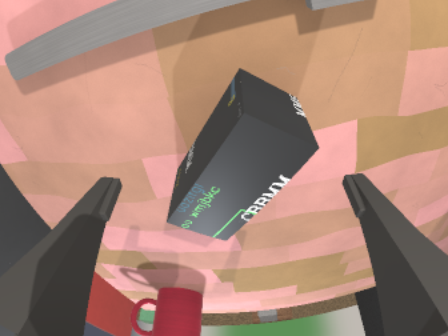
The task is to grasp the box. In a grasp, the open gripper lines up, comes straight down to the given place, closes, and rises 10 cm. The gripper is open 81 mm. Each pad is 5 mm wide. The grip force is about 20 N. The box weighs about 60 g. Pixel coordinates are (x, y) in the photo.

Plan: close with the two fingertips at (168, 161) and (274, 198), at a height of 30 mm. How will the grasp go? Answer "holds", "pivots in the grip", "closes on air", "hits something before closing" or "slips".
holds
